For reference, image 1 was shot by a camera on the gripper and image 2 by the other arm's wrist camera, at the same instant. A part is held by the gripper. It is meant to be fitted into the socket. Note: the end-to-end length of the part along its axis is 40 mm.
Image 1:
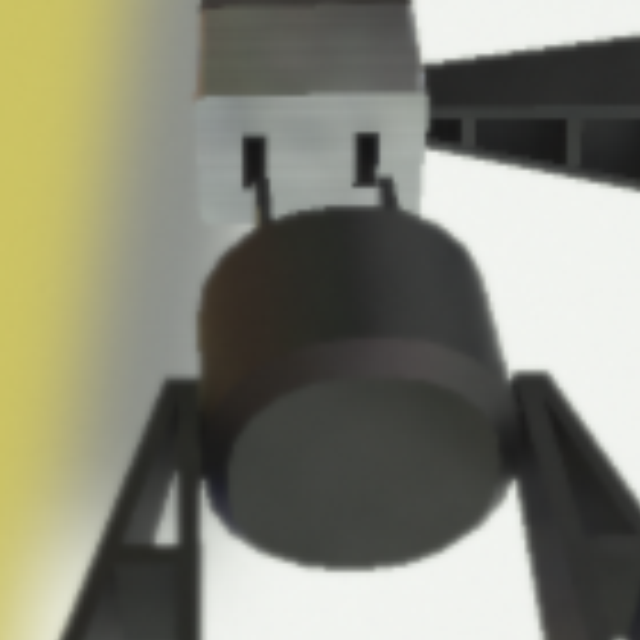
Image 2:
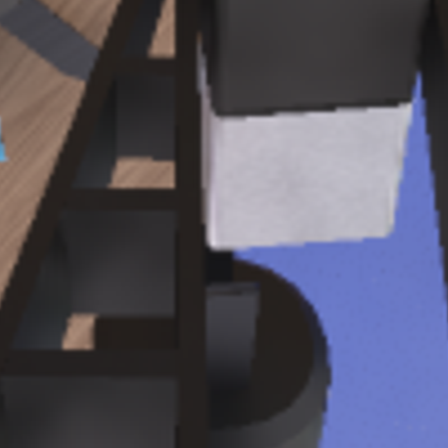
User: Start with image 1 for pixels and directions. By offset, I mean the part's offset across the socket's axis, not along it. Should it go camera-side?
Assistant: No.

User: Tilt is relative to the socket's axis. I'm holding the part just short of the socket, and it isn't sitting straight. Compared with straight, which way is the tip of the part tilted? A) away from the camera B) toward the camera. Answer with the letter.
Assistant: A

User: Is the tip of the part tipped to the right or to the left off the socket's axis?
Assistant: left

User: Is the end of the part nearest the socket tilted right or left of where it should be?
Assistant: left

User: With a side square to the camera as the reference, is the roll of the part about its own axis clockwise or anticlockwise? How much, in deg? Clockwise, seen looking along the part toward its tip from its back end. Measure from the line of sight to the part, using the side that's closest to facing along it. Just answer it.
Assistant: 9 degrees clockwise

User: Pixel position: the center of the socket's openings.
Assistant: (310, 160)

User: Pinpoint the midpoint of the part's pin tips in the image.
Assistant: (322, 200)

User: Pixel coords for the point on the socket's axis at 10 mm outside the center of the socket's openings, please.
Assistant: (312, 214)

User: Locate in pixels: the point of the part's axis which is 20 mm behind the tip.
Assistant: (340, 323)

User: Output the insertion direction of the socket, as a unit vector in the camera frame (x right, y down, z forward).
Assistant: [0.04, -0.67, 0.74]

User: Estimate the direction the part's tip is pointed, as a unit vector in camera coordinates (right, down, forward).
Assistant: [-0.02, -0.64, 0.77]

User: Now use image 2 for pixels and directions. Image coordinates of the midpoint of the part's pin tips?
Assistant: (219, 238)

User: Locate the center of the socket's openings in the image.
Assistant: (281, 137)

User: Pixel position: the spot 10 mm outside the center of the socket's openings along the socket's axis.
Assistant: (276, 197)

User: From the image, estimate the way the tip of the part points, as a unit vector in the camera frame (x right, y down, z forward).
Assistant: [0.02, -0.80, -0.61]

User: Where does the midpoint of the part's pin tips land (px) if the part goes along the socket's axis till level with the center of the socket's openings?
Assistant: (222, 147)

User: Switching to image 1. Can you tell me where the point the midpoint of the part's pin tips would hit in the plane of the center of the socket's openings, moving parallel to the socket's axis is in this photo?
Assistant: (317, 116)
